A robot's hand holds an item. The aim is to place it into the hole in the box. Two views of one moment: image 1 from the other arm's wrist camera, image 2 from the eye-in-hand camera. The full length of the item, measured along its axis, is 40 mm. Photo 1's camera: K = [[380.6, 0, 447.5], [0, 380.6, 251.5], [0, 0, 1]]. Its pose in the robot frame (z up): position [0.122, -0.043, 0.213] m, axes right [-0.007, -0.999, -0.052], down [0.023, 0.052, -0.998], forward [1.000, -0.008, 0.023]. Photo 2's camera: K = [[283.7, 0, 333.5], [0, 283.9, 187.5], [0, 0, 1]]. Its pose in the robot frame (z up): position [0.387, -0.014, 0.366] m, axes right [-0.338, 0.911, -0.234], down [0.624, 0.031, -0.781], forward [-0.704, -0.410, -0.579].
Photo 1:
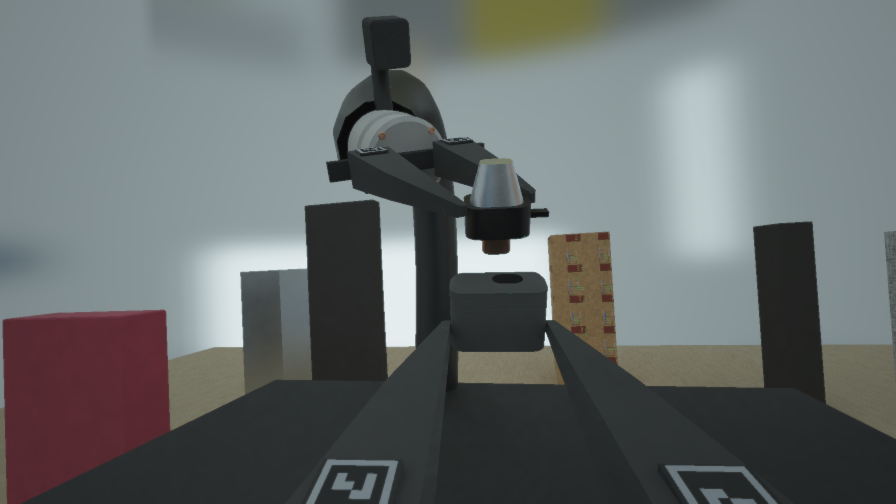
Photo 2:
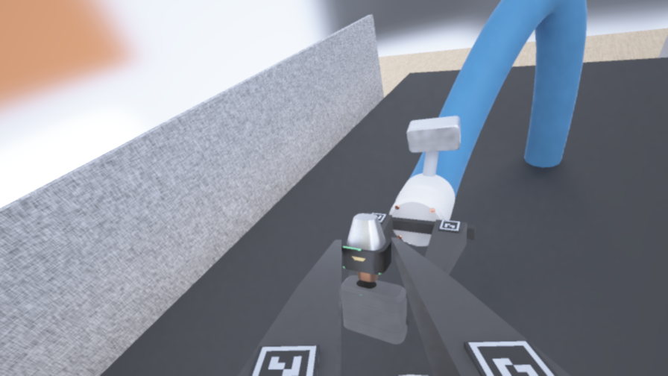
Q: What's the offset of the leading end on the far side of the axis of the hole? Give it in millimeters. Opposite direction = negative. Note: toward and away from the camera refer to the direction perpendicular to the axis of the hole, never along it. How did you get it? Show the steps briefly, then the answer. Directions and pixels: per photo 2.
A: Photo 2: leading end at (367, 277), hole at (366, 283)
Photo 1: leading end at (496, 251), hole at (507, 278)
Let g be the gap along the axis, d the offset away from photo 2's camera, and s the offset to the right in photo 2
s ≈ 0.9 mm
In photo 2 it looks 3.4 mm out along the axis: 0.83 g + 0.55 d = 3.4
In photo 1 it looks 12.1 mm out along the axis: 0.9 g - 0.39 d - 0.22 s = 12.1
Solving: g = 9.9 mm, d = -8.7 mm
Final answer: -8.7
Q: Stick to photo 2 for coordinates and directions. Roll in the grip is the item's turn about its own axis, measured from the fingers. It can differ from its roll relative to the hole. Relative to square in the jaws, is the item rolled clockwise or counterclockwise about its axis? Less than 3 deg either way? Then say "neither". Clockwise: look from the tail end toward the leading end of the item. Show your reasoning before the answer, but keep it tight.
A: Across its leading end, its midline runs from (358, 276) to (376, 279)
Square in the fingers, that would run from (357, 278) to (377, 277)
So it's rolled about 25° clockwise
Final answer: Clockwise
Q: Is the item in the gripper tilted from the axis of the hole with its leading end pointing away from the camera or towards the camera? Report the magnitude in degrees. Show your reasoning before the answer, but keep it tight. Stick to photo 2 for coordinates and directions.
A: Leading end at (367, 277)
30 mm back along its center line: (366, 232)
If it were straight, that would be at (364, 233)
The difference has a component of 0.7 px away from the camera
At about 0.69 px/mm, that's 0.7 / 0.69 = 1.0 mm
Its tail end leans asin(1.0 / 30) = 2° that way, so its leading end points towards the camera
Final answer: Towards, 2 deg
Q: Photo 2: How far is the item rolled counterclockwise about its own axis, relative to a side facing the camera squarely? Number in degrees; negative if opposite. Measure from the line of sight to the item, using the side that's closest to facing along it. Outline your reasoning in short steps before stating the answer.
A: Across its leading end, its midline runs from (358, 276) to (376, 279)
Square to the camera, that would run from (357, 277) to (377, 277)
So it's rolled about 21° clockwise
Final answer: -21
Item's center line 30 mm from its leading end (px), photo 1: (496, 184)
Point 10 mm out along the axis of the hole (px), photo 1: (507, 257)
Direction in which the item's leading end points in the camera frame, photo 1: [0.05, 0.91, 0.41]
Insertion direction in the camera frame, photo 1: [0.04, 0.93, 0.38]
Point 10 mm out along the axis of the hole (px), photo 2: (365, 270)
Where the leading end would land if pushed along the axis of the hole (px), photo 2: (368, 291)
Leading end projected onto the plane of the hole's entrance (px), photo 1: (496, 271)
